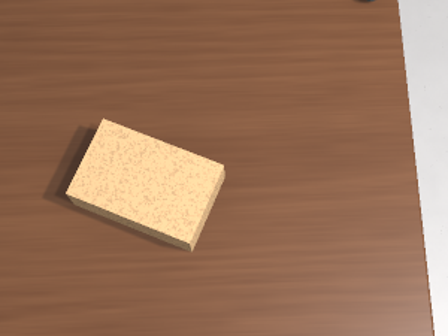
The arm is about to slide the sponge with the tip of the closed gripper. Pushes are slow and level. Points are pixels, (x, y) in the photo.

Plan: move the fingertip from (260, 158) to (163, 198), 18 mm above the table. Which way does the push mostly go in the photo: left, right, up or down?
left

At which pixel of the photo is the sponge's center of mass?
(147, 185)

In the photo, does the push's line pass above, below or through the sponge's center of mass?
Below it

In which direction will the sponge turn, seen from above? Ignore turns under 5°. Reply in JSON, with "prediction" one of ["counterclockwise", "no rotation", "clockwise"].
{"prediction": "clockwise"}
